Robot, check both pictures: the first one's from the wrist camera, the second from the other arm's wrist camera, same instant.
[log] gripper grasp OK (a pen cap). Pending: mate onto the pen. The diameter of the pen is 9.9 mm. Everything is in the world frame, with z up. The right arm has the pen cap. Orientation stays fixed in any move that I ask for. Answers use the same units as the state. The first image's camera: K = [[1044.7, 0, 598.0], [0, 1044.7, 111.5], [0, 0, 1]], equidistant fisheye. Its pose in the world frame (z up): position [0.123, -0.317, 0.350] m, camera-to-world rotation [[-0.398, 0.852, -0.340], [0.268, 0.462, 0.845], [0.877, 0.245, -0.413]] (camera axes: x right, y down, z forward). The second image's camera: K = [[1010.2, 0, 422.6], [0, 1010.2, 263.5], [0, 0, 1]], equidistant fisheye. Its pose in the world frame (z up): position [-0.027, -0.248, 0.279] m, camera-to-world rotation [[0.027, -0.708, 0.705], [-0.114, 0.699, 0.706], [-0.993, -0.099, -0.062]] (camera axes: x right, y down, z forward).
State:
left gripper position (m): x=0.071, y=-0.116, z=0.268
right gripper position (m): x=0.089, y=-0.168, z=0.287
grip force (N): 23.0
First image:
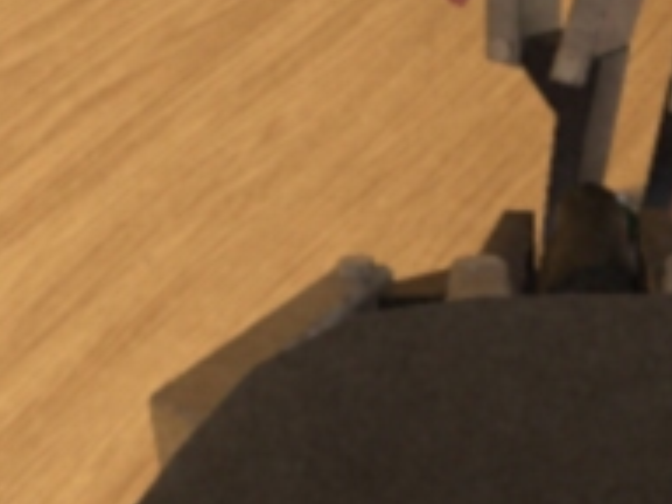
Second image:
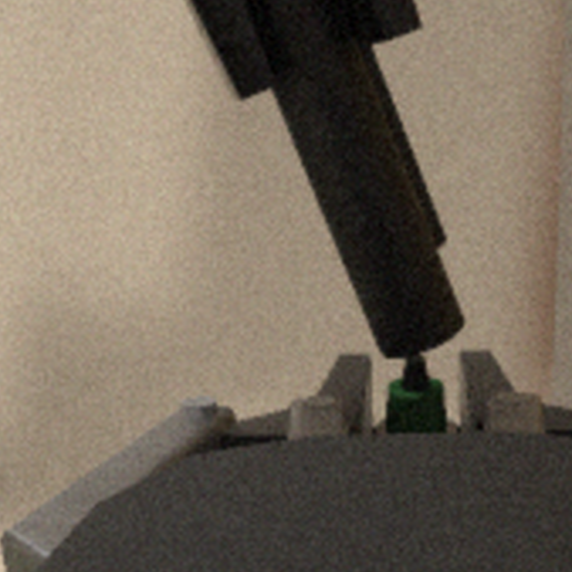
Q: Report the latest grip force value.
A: 23.0 N
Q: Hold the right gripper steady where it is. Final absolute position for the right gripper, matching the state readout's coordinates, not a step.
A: x=0.089, y=-0.168, z=0.287
